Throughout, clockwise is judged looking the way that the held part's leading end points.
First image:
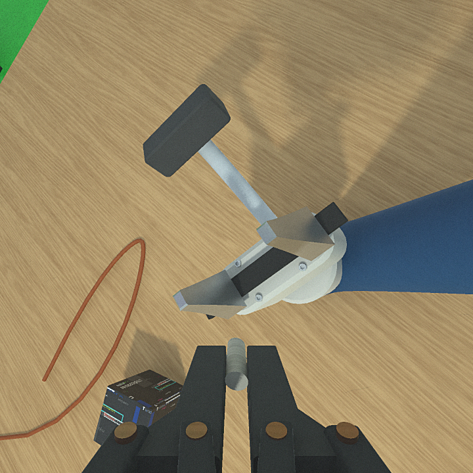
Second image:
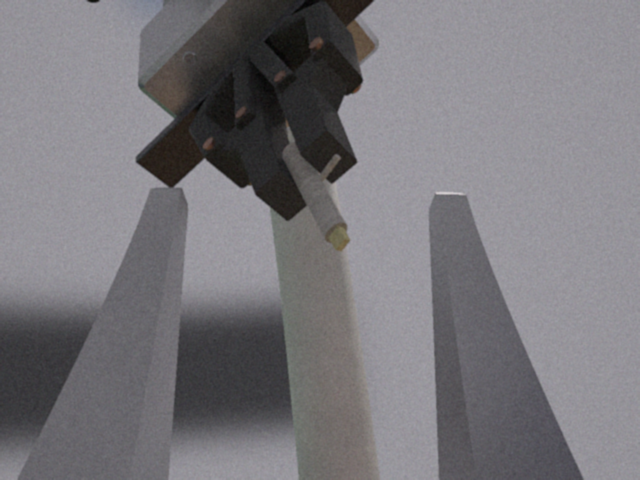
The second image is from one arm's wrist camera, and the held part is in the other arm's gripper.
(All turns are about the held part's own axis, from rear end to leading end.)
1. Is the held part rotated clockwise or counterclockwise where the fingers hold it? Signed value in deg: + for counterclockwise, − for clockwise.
-16
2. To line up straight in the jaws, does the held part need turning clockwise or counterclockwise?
Counterclockwise
